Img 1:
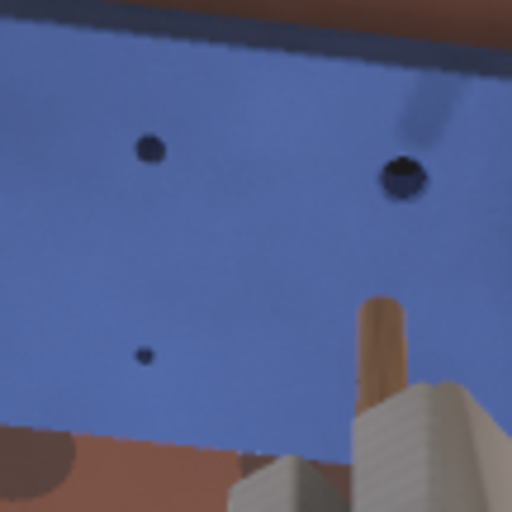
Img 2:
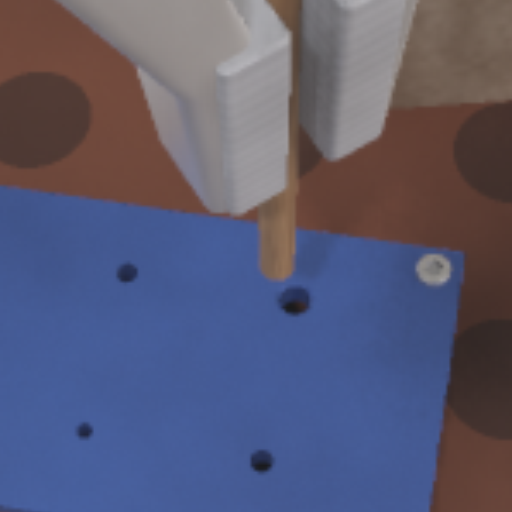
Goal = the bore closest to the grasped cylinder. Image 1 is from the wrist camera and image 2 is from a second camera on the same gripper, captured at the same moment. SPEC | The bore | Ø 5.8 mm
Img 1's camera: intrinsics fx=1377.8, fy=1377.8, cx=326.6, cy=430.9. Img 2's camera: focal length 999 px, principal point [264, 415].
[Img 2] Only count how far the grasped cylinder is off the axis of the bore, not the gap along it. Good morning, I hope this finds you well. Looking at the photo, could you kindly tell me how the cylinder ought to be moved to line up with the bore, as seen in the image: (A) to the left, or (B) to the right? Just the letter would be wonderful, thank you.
B
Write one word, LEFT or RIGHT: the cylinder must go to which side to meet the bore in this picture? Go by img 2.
RIGHT
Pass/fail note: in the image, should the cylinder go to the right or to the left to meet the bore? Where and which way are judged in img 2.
To the right
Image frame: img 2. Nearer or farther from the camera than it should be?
nearer
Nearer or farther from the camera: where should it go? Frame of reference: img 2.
farther
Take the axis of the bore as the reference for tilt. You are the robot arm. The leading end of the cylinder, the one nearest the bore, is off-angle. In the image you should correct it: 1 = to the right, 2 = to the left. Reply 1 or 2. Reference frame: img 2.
1
